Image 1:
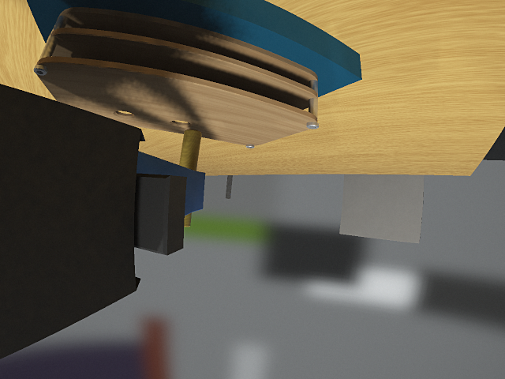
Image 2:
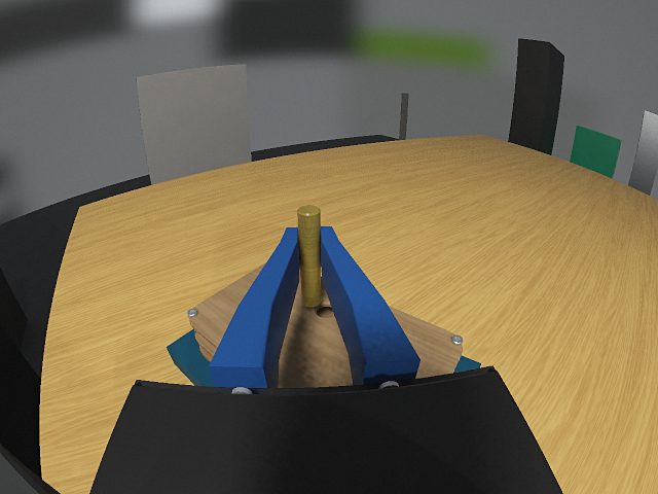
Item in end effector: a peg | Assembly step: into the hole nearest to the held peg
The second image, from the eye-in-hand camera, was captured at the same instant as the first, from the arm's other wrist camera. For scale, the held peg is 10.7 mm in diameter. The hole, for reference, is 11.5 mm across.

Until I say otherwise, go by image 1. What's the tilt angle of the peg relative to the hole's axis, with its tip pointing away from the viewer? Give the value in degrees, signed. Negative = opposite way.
1

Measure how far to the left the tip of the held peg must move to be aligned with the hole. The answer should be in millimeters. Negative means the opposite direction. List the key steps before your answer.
Tip at [193, 131], hole at [180, 124]
Gap along the axis ≈ 4.4 mm
Pushed straight in, it lands at [194, 124]
Its miss has a component of 13.4 px to the right
Scale that way ≈ 1.63 px/mm
Offset = 13.4 / 1.63 = 8.2 mm
So: 8.2
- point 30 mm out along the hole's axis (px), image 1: [174, 172]
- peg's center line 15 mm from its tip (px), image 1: [189, 155]
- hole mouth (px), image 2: [326, 309]
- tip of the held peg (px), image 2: [311, 301]
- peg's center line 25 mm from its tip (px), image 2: [310, 264]
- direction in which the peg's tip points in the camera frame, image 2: [-0.01, 0.85, 0.53]
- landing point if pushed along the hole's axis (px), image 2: [311, 307]
